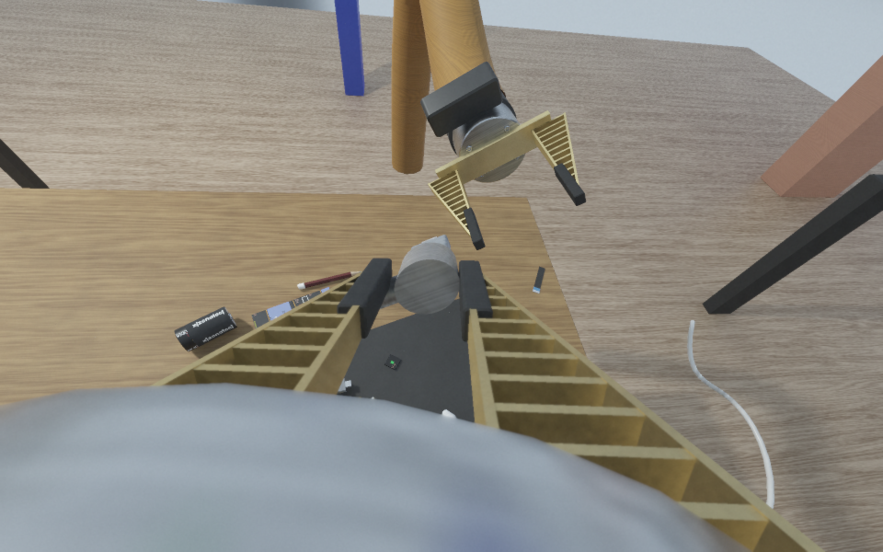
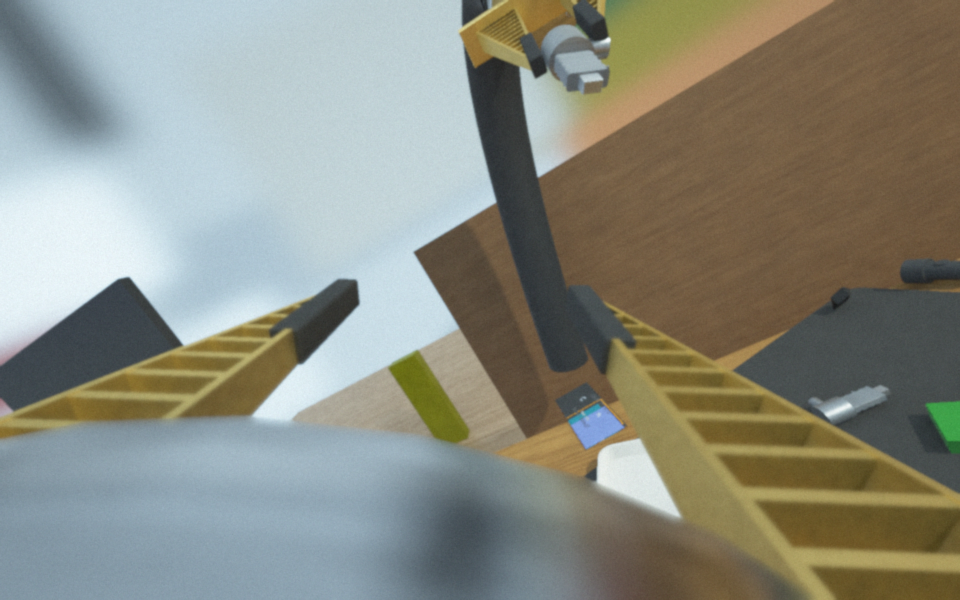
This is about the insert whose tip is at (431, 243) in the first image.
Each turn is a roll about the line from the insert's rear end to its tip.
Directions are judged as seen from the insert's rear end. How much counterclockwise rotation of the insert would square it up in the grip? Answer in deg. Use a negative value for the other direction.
-22
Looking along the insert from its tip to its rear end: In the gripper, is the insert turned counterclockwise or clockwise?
Clockwise
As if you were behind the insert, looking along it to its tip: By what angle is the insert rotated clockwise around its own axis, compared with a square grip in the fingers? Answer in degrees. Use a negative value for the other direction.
-22
